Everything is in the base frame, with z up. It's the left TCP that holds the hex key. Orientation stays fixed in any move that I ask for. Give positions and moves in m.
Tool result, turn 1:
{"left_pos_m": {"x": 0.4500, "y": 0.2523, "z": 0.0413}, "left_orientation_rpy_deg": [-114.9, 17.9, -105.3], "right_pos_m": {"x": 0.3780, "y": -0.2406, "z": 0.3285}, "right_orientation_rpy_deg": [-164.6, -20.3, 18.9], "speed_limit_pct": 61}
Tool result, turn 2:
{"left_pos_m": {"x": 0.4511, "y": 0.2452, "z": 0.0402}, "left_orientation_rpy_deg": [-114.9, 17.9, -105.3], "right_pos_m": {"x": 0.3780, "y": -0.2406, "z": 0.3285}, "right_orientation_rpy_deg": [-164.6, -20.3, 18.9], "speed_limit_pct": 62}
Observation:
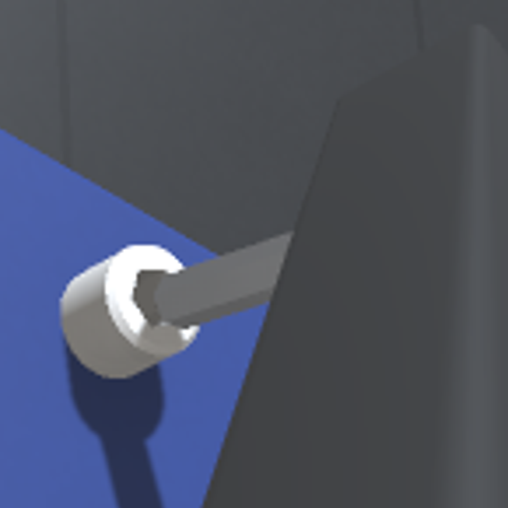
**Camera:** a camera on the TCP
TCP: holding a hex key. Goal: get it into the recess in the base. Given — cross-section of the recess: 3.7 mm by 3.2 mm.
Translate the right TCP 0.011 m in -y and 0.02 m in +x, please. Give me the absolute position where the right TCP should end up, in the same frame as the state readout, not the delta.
{"x": 0.3980, "y": -0.2516, "z": 0.3285}
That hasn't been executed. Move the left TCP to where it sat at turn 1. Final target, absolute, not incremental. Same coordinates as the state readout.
{"x": 0.4500, "y": 0.2523, "z": 0.0413}
